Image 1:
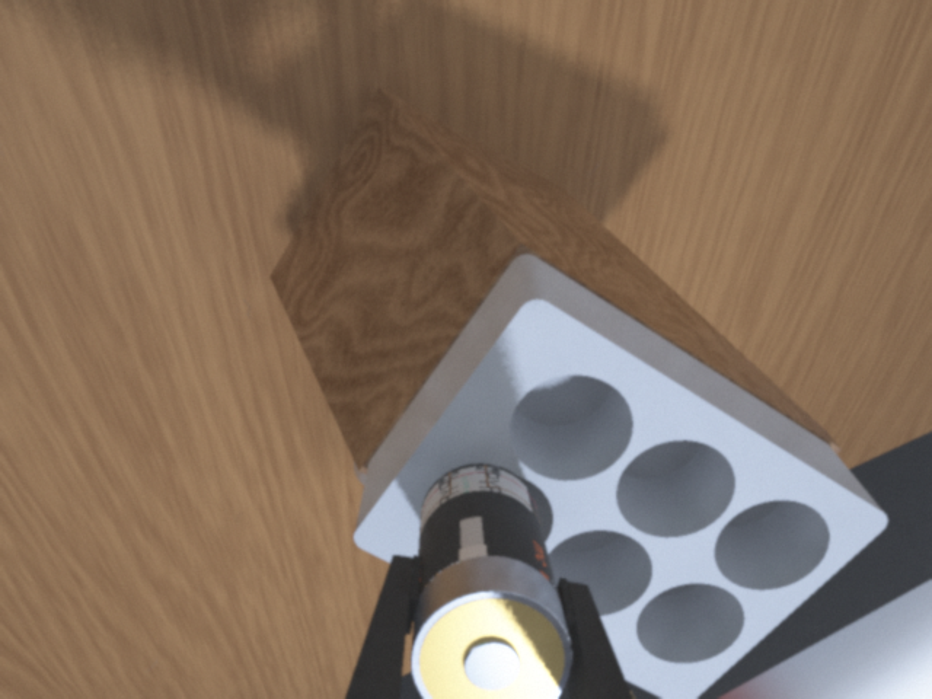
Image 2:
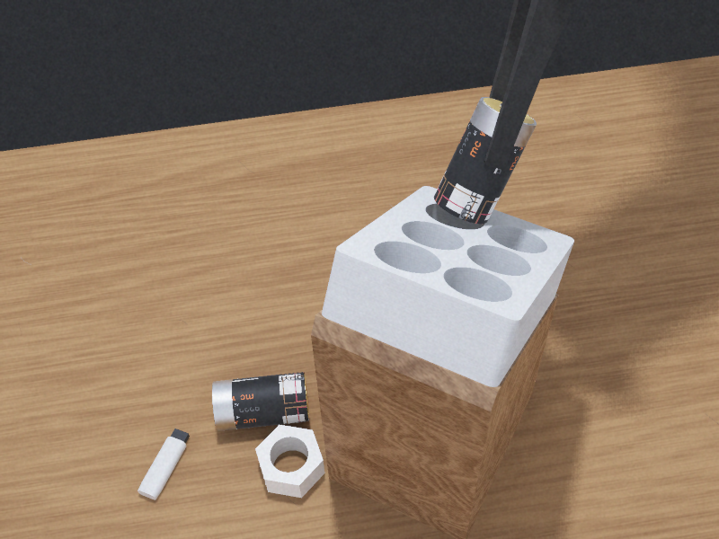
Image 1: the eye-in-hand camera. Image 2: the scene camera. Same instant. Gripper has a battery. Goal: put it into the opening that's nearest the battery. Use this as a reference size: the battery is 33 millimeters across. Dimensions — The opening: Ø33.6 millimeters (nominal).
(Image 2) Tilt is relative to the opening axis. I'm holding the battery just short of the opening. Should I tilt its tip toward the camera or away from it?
Away from the camera.

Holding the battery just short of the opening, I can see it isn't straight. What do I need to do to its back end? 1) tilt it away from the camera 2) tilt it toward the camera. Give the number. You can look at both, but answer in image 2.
2

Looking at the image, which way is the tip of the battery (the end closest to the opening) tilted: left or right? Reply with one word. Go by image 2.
left

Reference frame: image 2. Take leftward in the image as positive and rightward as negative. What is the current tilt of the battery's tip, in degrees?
9.7°

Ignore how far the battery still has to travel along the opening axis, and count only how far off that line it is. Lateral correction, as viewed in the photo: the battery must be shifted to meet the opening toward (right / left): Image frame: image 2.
Left

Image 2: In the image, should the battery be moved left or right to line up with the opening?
Left

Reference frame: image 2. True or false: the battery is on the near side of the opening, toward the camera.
False

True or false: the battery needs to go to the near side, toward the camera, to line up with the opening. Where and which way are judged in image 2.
True
